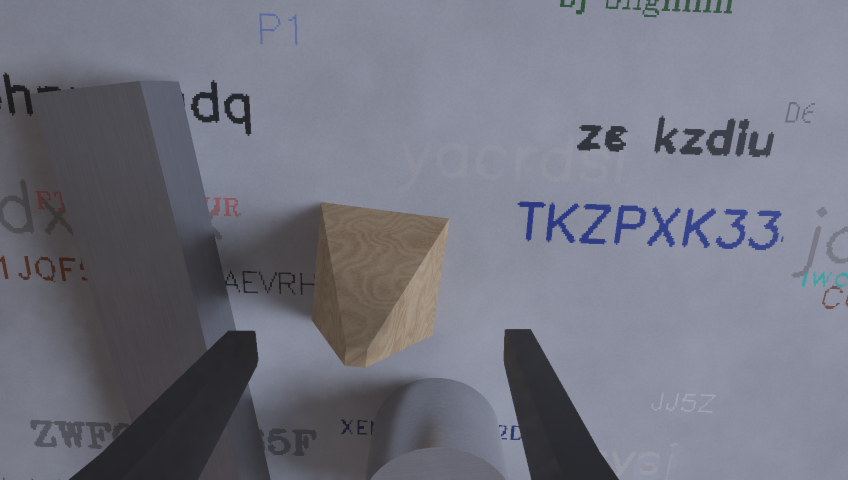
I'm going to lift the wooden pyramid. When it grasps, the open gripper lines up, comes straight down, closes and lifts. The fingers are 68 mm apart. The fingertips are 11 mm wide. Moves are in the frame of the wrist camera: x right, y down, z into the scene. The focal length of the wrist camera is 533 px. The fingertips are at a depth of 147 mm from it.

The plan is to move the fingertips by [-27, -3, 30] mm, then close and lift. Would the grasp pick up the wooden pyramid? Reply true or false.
true

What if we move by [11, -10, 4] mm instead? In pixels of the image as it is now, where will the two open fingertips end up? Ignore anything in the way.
[302, 308] and [542, 306]

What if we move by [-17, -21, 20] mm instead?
[223, 266] and [439, 265]

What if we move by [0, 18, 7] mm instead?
[264, 404] and [500, 403]

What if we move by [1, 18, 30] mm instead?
[288, 381] and [492, 380]

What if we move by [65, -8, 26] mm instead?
[482, 304] and [692, 302]

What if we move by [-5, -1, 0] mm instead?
[239, 340] and [486, 339]

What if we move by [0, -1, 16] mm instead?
[273, 332] and [495, 331]
